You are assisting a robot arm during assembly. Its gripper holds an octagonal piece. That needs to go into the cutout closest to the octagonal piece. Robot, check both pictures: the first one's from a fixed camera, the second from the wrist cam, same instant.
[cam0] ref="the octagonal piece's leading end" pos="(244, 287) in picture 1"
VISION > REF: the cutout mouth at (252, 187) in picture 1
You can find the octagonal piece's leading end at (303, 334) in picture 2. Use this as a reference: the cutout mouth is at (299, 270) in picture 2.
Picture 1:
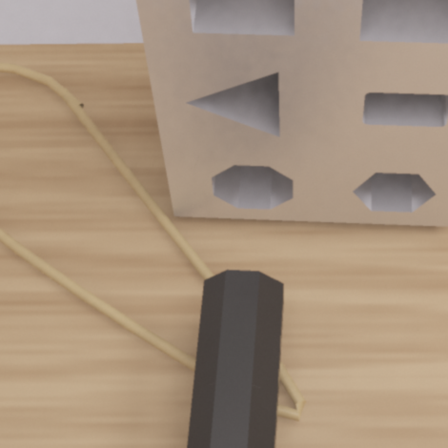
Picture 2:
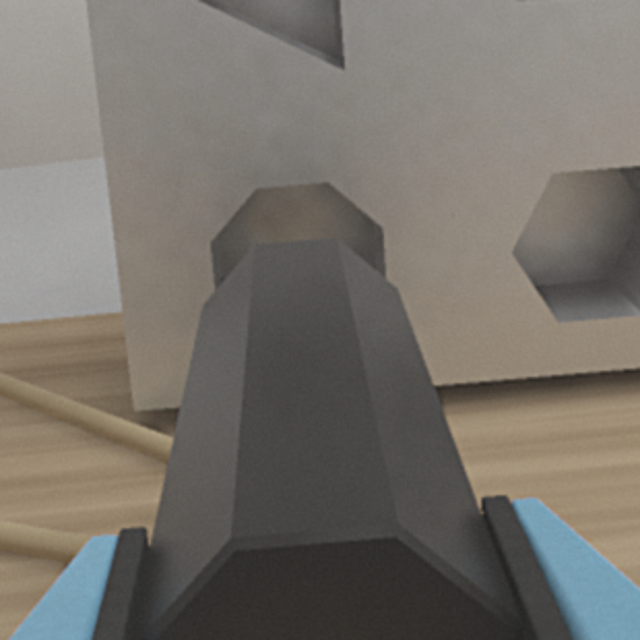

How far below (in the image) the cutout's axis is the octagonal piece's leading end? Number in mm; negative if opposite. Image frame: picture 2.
-0.2
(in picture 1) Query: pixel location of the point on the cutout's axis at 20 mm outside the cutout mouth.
(249, 235)
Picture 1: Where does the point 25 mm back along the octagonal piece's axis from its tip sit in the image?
(239, 354)
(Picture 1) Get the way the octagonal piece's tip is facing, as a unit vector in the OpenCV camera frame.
[0.06, -0.84, 0.55]
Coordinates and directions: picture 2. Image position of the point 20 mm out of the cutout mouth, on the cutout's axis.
(302, 299)
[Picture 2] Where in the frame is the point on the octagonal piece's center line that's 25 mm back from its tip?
(307, 390)
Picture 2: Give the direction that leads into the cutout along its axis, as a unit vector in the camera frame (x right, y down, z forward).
[-0.03, -0.23, 0.97]
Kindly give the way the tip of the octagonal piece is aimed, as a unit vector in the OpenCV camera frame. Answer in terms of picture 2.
[-0.02, -0.23, 0.97]
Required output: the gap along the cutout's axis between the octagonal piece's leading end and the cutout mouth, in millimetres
41.2 mm
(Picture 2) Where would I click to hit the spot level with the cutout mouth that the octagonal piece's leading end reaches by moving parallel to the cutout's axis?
(297, 269)
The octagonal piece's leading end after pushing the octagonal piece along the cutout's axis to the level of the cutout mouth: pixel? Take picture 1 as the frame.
(251, 187)
